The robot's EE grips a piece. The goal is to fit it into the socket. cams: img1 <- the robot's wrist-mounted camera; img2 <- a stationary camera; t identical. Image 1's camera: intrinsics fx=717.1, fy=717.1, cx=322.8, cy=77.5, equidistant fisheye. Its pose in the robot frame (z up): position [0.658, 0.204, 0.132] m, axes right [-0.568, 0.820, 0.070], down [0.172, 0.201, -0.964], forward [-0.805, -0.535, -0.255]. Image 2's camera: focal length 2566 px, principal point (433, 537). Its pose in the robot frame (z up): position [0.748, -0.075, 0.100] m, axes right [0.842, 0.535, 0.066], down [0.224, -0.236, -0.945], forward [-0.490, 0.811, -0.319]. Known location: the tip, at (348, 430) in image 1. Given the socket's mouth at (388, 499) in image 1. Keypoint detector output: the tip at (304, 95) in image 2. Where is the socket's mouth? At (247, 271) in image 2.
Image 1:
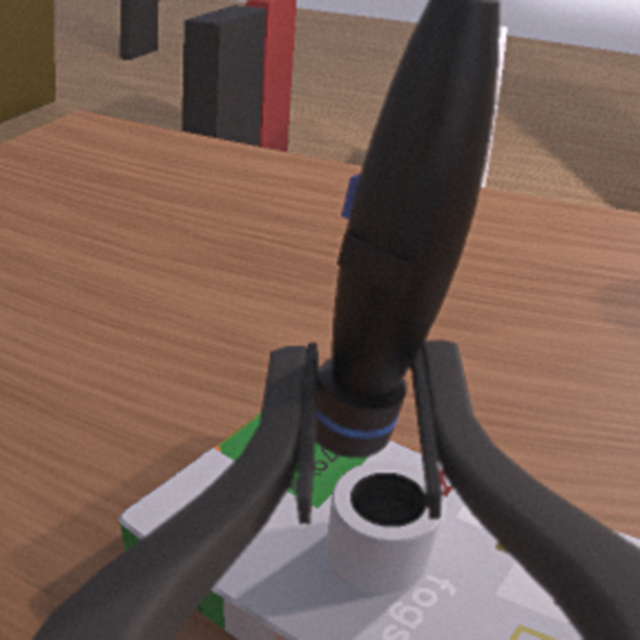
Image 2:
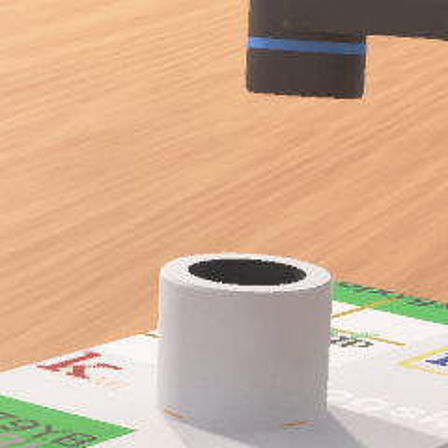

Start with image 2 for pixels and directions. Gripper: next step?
Swing the piece's rear end 7° nearer to the camera, pivoting on its tip. Shift the piece 5.6 mm to the left and 9.7 mm further from the camera. Then push it straight in.
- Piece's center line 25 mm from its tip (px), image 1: (386, 301)
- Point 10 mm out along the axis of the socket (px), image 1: (395, 462)
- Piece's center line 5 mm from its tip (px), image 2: (306, 50)
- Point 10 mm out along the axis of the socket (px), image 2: (250, 188)
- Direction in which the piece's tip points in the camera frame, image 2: [-0.06, 0.98, 0.19]
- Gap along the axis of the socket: 22.9 mm
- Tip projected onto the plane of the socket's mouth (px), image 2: (294, 293)
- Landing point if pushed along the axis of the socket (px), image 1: (336, 520)
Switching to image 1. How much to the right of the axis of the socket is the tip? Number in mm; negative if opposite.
-8.6
